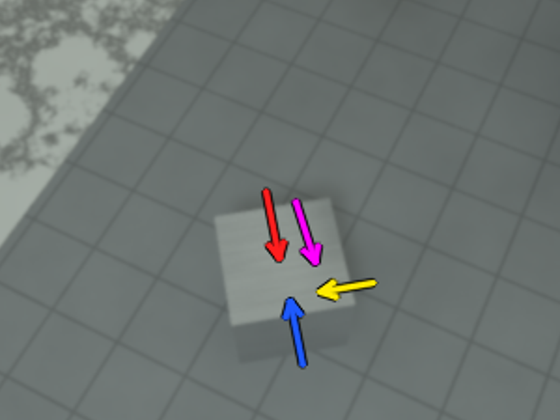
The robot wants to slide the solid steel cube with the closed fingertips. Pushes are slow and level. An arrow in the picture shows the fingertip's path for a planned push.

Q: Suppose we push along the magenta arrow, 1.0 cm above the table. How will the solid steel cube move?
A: It slides, and turns clockwise by about 15° (seen from above).
